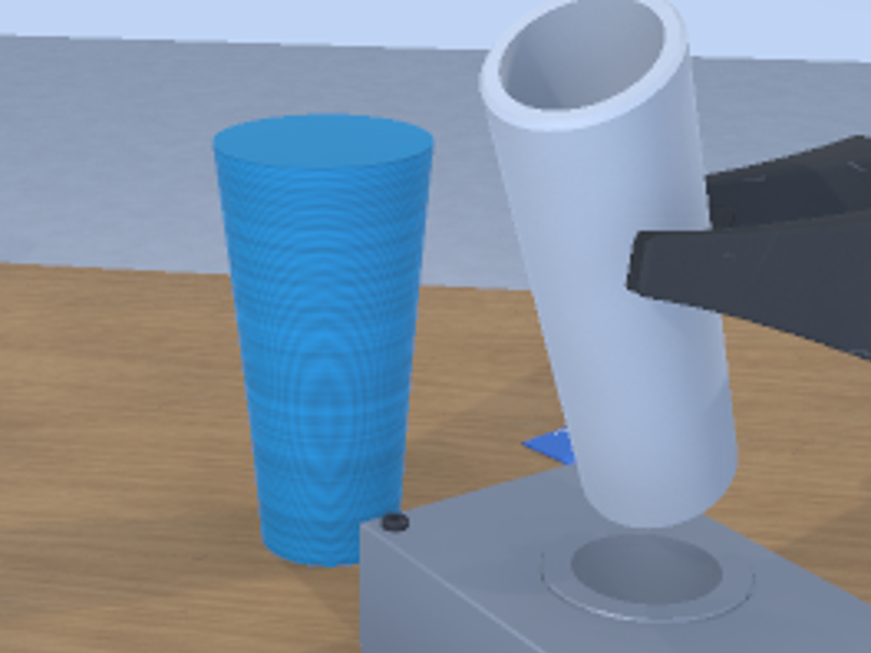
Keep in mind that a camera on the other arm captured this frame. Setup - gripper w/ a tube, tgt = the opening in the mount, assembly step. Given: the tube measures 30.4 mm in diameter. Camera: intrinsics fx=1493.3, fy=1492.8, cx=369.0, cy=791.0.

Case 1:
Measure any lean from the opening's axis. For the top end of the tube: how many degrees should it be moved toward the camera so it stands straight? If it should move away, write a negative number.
-27°
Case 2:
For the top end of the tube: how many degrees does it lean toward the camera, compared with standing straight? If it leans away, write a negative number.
+27°
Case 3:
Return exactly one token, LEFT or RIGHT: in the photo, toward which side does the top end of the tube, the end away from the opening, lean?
LEFT
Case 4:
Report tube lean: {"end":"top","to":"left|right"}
{"end":"top","to":"left"}
